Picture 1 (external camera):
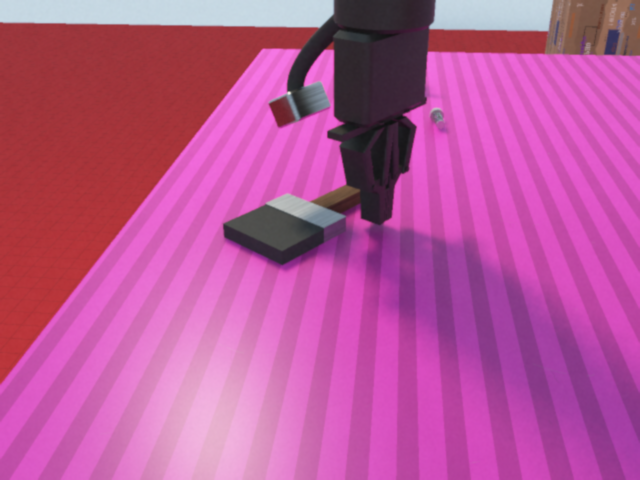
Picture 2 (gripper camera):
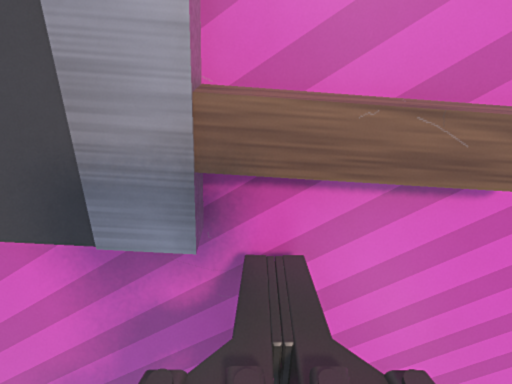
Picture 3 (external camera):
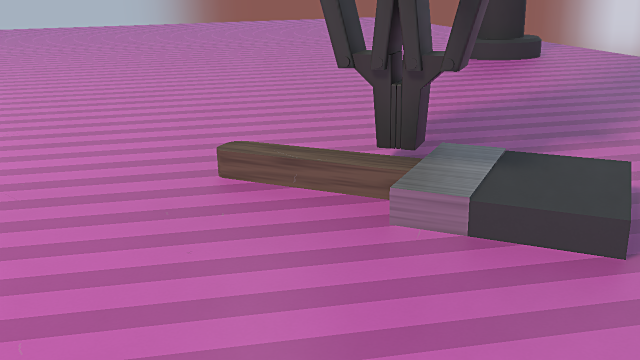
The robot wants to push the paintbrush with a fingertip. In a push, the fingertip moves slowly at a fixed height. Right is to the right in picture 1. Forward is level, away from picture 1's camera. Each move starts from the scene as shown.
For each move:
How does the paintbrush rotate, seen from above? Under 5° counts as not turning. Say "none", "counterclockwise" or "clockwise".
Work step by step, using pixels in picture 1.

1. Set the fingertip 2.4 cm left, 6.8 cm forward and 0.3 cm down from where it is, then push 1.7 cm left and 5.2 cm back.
Center of mass: [307, 216]
Path: [343, 186] to [323, 212]
Looking along the push, its line passes 1.0 cm left of the center of mass.
Pushing on the left turns it clockwise.
Answer: clockwise

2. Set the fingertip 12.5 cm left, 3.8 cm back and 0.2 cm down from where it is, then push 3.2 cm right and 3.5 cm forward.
Center of mass: [307, 216]
Path: [213, 244] to [259, 222]
Looking along the push, its line passes 2.1 cm left of the center of mass.
Pushing on the left turns it clockwise.
Answer: clockwise
